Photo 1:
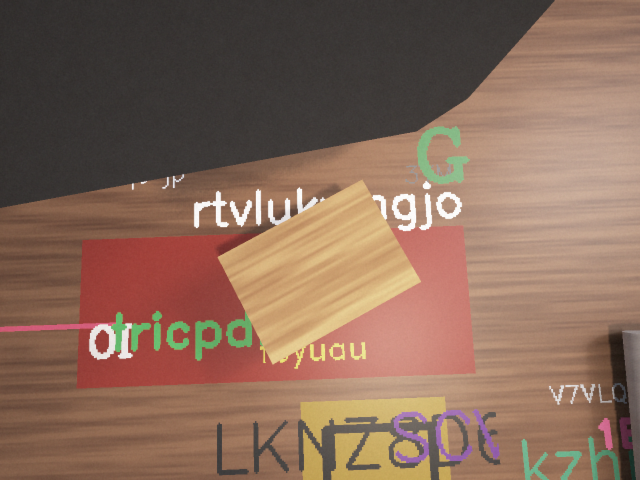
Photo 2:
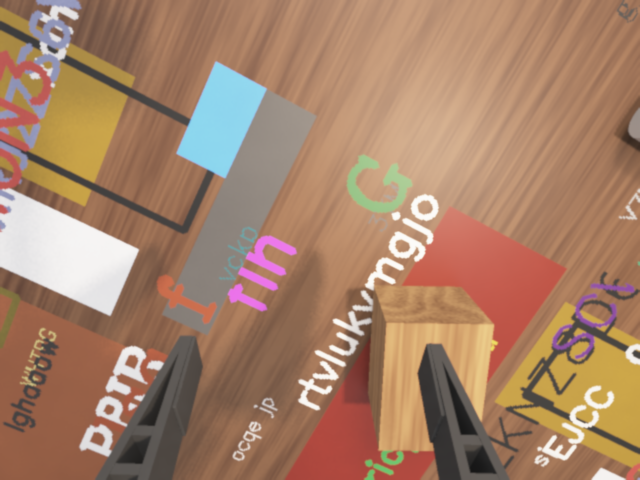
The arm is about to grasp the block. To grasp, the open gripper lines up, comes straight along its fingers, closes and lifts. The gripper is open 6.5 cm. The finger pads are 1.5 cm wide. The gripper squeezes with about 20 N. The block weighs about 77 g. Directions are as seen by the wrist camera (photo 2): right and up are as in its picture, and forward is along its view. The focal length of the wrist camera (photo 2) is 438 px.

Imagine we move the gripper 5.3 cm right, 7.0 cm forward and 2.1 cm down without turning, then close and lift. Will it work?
Yes.

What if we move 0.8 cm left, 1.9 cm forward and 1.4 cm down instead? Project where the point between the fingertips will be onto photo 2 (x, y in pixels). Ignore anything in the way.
(288, 383)

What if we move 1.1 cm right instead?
(347, 355)
